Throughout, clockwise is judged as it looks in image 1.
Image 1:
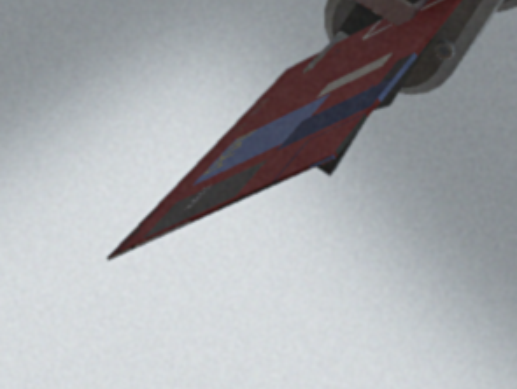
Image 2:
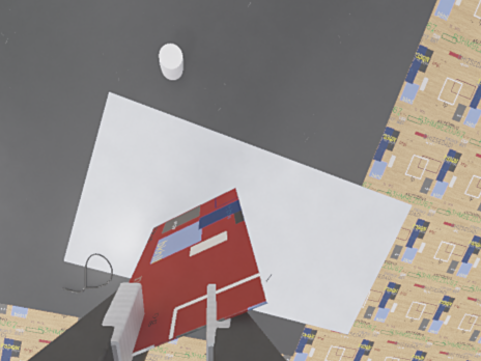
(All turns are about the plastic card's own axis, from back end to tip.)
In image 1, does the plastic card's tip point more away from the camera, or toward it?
Toward

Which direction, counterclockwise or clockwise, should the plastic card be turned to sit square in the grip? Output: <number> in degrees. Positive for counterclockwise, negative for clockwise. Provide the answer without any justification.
28

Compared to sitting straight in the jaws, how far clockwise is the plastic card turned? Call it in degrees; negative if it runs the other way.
28
